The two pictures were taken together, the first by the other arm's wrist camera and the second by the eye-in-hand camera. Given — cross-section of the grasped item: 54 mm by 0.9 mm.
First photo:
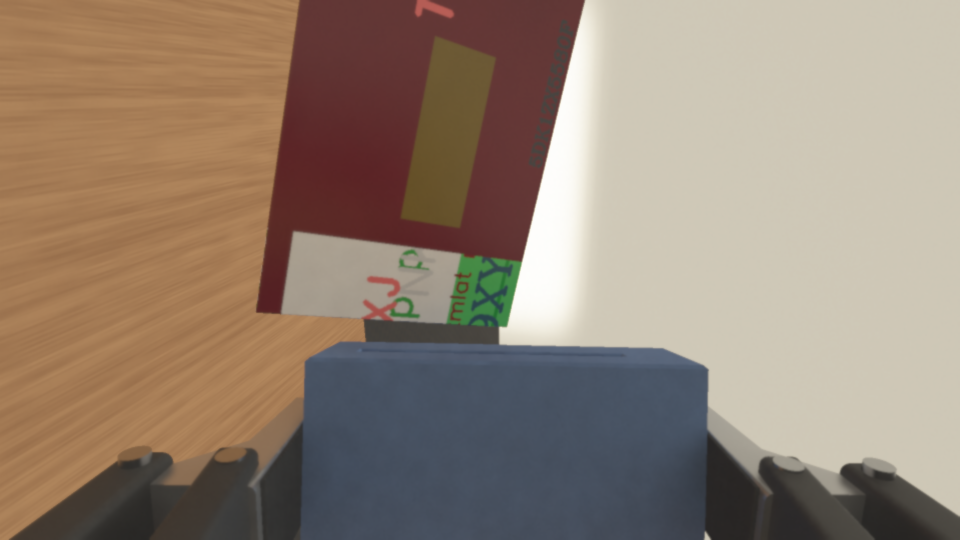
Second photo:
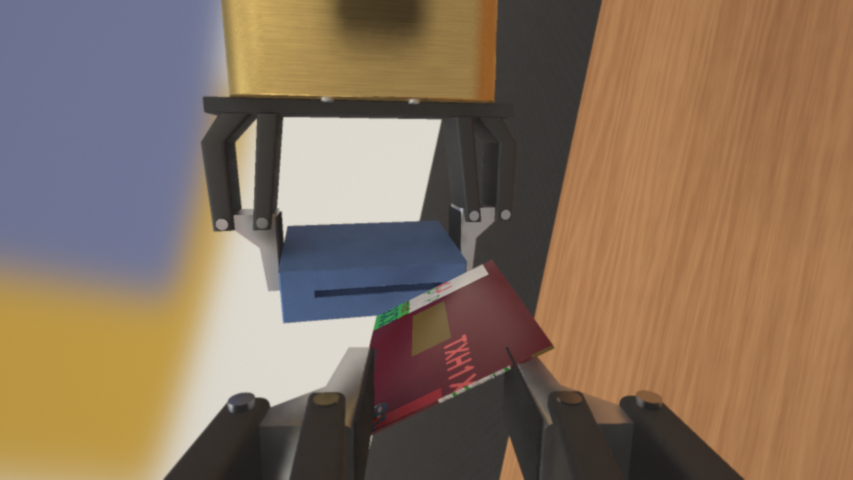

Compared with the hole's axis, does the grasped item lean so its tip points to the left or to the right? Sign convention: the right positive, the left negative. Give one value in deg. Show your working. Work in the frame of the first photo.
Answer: Tip at [396, 320]
50 mm back along its center line: [444, 74]
If it were straight, that would be at [401, 81]
The difference has a component of 45.1 px to the right
At about 5.05 px/mm, that's 45.1 / 5.05 = 8.9 mm
Its back end leans asin(8.9 / 50) = 10° that way, so its tip points to the left
So: -10
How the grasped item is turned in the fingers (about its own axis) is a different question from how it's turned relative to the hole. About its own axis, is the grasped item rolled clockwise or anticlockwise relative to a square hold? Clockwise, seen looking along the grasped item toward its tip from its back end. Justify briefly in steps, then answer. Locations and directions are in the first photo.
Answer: Across its tip, its midline runs from [263, 312] to [501, 326]
Square in the fingers, that would run from [274, 294] to [515, 346]
So it's rolled about 27° anticlockwise
So: Anticlockwise
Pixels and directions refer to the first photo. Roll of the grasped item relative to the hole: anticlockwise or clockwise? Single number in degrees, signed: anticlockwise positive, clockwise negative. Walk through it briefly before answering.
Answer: Across its tip, its midline runs from [263, 312] to [501, 326]
Matched to the hole, that would run from [274, 294] to [515, 346]
So it's rolled about 27° anticlockwise
So: 27
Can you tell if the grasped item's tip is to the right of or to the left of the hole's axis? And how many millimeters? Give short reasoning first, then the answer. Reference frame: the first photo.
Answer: Tip at [396, 320], hole at [492, 352]
Gap along the axis ≈ 6.6 mm
Pushed straight in, it lands at [395, 352]
Its miss has a component of 97.0 px to the left
Scale that way ≈ 4.75 px/mm
Offset = 97.0 / 4.75 = 20.4 mm
So: Left, 20.4 mm
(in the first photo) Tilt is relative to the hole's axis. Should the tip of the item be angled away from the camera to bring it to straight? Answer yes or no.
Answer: no
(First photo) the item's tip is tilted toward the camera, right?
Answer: no
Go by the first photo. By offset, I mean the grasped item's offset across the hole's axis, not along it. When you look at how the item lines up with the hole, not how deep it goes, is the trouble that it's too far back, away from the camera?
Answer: No
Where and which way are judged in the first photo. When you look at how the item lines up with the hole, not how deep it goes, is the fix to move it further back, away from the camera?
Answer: Yes
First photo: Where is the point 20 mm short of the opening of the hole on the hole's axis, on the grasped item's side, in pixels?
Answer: [494, 259]
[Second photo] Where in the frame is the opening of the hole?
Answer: [383, 289]
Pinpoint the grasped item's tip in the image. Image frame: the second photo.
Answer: [434, 289]
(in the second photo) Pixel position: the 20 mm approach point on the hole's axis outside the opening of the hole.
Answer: [390, 314]
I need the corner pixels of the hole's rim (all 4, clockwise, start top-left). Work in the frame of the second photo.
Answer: [314, 291], [448, 282], [447, 288], [315, 298]
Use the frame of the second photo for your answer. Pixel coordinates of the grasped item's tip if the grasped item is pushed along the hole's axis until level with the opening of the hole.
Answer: [430, 282]
